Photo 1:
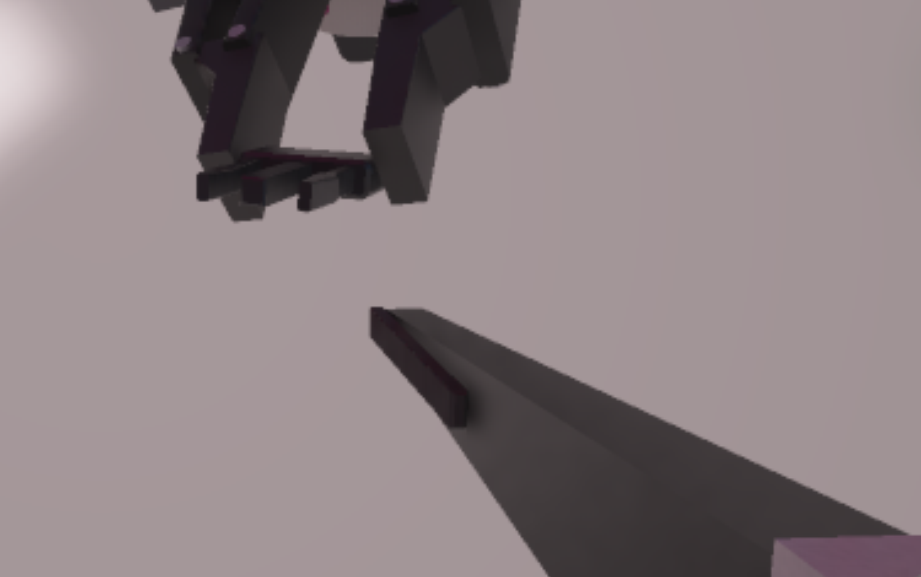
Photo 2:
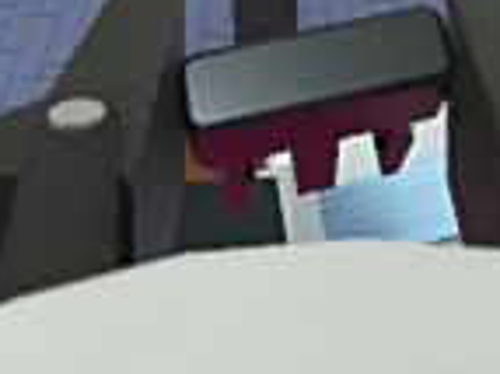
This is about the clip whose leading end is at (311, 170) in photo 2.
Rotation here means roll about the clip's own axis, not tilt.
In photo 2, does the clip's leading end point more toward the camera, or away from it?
Away
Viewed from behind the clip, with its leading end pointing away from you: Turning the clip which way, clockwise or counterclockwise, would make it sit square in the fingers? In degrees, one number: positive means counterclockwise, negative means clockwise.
-11.9
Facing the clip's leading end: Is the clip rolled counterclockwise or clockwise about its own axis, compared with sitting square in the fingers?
Clockwise
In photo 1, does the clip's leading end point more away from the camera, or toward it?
Toward
